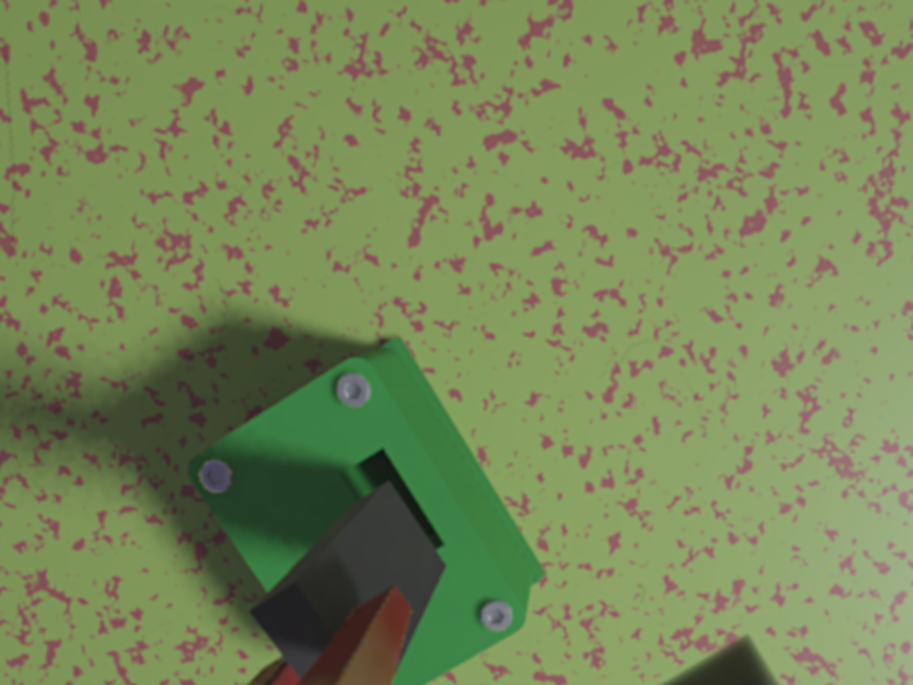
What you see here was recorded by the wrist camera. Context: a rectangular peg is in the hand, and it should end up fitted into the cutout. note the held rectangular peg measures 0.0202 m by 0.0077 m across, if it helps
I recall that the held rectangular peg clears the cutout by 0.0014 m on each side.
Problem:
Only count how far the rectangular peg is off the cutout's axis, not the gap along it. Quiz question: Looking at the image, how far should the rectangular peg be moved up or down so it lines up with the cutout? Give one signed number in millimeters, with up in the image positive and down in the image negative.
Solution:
+3.5 mm

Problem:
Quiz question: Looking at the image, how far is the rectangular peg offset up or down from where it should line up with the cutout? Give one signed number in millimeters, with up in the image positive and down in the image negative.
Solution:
-3.5 mm

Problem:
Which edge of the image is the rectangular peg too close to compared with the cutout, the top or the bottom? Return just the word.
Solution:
bottom

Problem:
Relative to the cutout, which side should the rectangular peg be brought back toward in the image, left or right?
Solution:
Left

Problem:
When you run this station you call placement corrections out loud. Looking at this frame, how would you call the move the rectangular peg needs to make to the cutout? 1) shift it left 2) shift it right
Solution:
1
